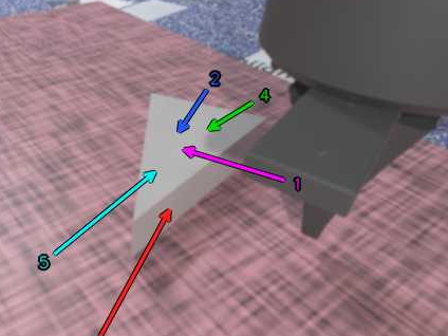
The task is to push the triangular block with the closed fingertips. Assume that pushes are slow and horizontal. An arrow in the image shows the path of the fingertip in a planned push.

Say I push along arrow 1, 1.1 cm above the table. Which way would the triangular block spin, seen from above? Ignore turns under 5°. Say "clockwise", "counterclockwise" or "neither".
neither
